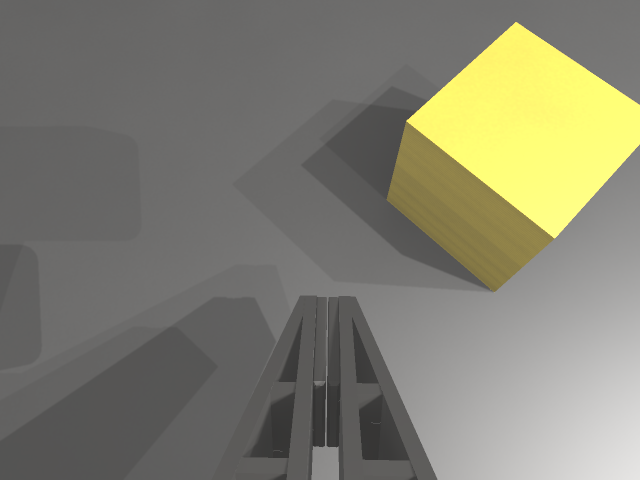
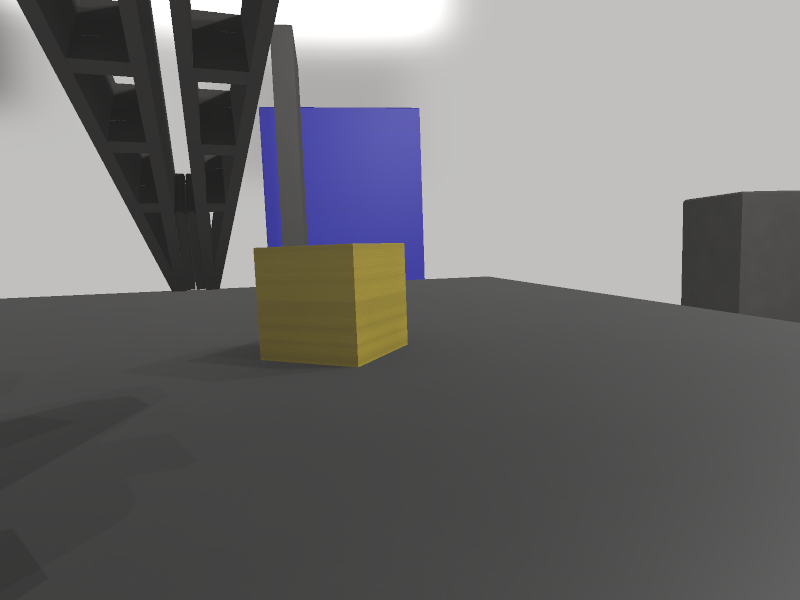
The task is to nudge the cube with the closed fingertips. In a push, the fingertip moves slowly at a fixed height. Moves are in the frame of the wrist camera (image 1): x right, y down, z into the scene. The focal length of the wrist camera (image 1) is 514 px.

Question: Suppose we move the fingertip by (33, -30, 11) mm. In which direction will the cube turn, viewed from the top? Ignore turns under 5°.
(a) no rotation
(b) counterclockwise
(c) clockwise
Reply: a
